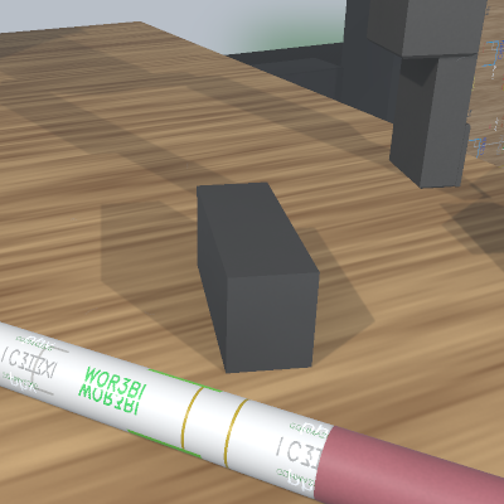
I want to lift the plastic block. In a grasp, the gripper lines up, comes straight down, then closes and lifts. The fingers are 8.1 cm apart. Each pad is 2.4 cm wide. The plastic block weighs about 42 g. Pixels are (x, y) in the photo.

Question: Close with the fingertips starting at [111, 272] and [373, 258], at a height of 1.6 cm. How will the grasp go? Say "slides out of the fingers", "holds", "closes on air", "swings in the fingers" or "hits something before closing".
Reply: holds
